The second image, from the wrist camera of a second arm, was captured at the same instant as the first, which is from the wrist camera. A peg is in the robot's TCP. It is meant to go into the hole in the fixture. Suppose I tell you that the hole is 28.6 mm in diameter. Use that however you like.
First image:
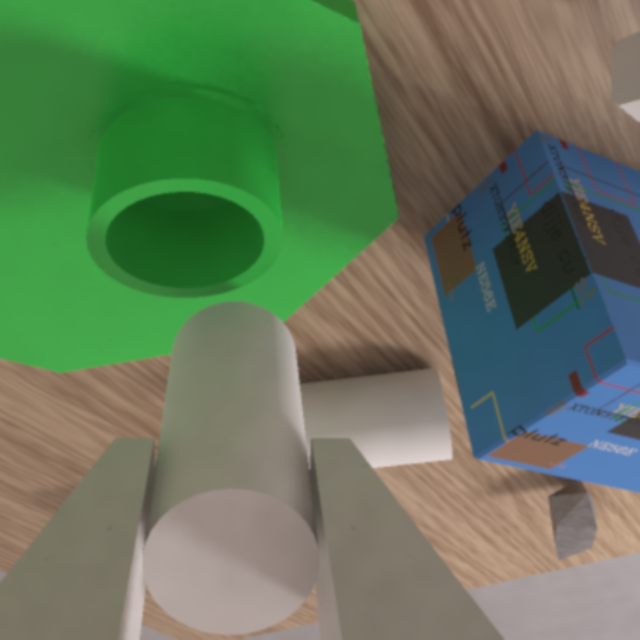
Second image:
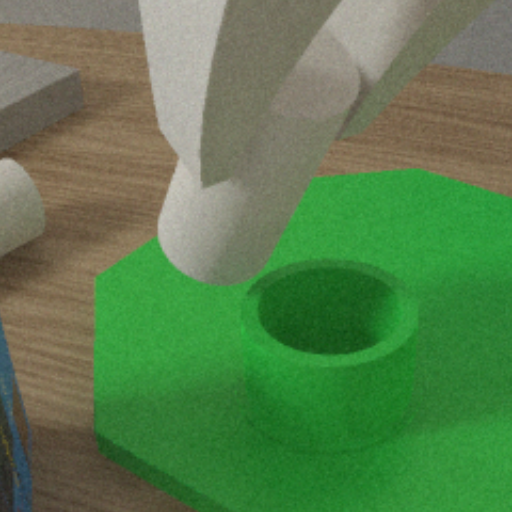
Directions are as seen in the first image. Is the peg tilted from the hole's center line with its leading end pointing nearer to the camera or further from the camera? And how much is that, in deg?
29° further

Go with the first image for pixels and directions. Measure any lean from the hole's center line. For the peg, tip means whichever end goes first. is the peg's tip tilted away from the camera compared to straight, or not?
yes

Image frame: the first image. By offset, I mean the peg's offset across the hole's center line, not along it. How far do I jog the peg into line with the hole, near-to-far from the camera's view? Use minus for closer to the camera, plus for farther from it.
-25.7 mm

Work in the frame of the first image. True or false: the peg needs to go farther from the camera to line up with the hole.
False

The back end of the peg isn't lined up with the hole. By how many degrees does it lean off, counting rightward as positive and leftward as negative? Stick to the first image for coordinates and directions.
-2°

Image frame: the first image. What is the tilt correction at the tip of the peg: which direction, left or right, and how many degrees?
Left, 2°
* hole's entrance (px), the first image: x=185, y=243
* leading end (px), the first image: x=234, y=357
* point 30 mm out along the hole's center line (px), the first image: x=180, y=400
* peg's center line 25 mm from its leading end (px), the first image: x=232, y=440
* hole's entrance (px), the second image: x=329, y=308
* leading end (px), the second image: x=215, y=235
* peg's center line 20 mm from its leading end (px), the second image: x=240, y=176
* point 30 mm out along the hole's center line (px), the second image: x=330, y=174
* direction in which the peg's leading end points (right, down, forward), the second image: [-0.32, 0.52, 0.79]
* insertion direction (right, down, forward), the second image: [0.01, 0.82, 0.57]
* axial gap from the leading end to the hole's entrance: 8.3 mm
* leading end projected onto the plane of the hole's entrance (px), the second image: x=217, y=268
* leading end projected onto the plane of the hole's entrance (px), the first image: x=233, y=319

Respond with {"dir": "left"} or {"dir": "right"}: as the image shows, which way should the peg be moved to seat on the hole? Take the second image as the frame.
{"dir": "right"}

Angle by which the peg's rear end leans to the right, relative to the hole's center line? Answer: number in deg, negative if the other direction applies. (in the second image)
18

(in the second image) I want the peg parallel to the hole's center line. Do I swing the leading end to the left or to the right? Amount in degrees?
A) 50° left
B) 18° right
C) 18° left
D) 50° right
B
